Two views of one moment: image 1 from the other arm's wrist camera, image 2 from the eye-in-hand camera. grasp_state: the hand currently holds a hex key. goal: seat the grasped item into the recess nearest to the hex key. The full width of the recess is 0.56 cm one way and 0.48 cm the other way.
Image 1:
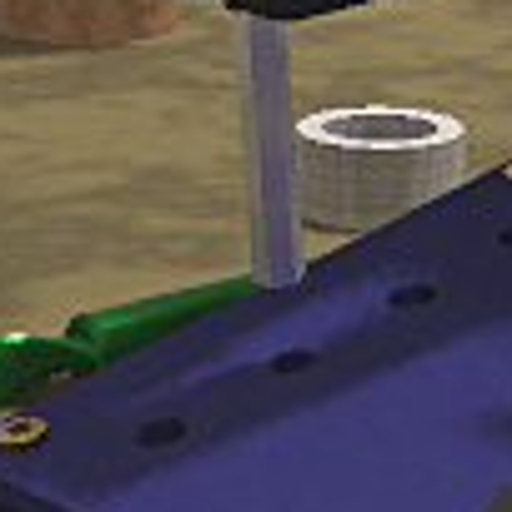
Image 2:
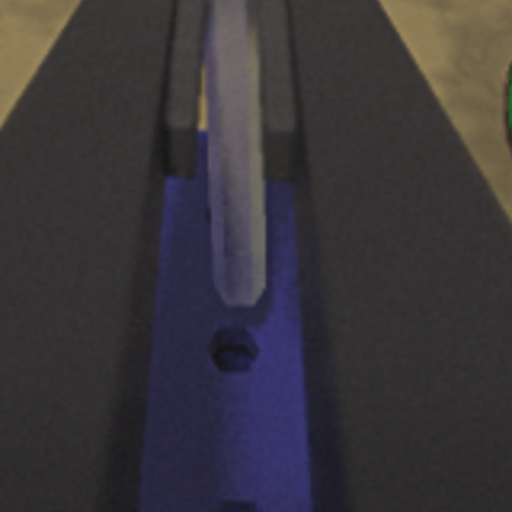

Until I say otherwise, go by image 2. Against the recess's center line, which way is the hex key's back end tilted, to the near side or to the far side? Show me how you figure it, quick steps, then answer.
Tip at (240, 287)
30 mm back along its center line: (231, 36)
If it were straight, that would be at (245, 26)
The difference has a component of 9.2 px to the near side
At about 6.99 px/mm, that's 9.2 / 6.99 = 1.3 mm
Its back end leans asin(1.3 / 30) = 2° that way, so its tip points to the far side
So: near side

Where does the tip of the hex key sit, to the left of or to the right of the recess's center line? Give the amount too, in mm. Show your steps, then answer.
Tip at (240, 287), recess at (232, 347)
Gap along the axis ≈ 8.5 mm
Pushed straight in, it lands at (238, 352)
Its miss has a component of 5.9 px right
Scale that way ≈ 9.84 px/mm
Offset = 5.9 / 9.84 = 0.6 mm
So: right, 0.6 mm
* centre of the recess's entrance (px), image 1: (290, 360)
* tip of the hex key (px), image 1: (279, 280)
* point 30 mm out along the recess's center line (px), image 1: (249, 83)
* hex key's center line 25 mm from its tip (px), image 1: (260, 46)
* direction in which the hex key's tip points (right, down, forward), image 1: [0.04, 0.97, 0.25]
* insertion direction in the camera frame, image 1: [0.10, 0.96, 0.25]
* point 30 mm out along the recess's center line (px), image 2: (237, 101)
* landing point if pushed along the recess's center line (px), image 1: (291, 356)

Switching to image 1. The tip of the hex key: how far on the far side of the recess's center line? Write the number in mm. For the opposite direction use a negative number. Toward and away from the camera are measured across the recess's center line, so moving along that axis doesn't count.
0.8

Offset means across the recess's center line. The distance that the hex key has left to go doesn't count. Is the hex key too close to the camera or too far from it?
Too far
